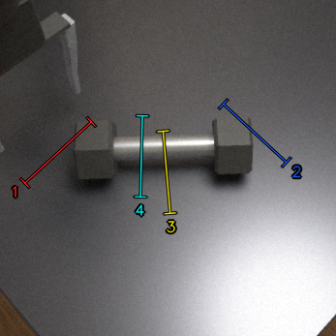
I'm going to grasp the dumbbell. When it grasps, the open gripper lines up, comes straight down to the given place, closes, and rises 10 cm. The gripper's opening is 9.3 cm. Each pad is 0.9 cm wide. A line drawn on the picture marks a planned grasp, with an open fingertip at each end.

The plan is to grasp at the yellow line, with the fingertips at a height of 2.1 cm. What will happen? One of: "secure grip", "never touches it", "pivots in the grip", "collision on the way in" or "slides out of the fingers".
secure grip
